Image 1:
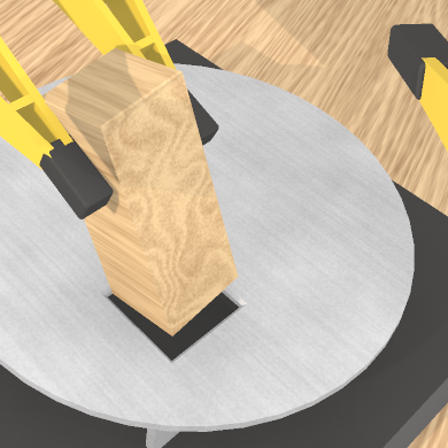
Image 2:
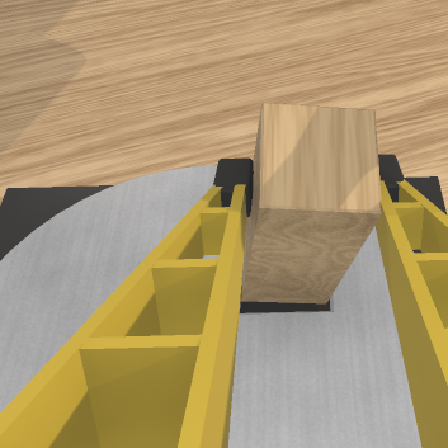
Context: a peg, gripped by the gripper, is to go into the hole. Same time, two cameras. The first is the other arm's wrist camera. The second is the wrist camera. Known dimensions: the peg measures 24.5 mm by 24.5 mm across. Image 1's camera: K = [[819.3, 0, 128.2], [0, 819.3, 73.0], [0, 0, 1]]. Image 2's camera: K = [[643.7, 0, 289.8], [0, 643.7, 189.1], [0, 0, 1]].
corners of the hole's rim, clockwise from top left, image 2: [242, 239], [325, 237], [330, 309], [239, 311]
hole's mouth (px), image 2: [284, 272]
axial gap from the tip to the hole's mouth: 5.2 mm
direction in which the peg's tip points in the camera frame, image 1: [0.26, 0.83, 0.49]
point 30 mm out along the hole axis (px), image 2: [281, 207]
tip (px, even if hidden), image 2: [284, 262]
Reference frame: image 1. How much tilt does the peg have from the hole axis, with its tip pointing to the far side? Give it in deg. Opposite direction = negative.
-5.0
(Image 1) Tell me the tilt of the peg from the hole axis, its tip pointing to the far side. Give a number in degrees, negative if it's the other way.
-5.0
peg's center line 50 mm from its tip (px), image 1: [126, 138]
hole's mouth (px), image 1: [173, 298]
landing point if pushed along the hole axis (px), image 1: [173, 298]
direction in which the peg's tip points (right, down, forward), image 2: [-0.12, 0.43, 0.89]
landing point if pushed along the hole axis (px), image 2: [284, 272]
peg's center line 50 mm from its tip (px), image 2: [309, 189]
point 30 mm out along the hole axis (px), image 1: [181, 223]
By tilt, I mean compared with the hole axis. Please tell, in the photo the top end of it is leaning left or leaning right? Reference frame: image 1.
left
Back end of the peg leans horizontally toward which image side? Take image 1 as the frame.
Left
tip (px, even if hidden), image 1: [174, 286]
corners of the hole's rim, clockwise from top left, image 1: [105, 293], [174, 245], [242, 303], [172, 358]
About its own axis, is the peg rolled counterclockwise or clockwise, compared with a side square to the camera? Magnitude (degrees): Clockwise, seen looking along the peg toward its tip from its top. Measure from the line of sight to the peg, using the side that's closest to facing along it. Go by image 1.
counterclockwise, 30.0 deg
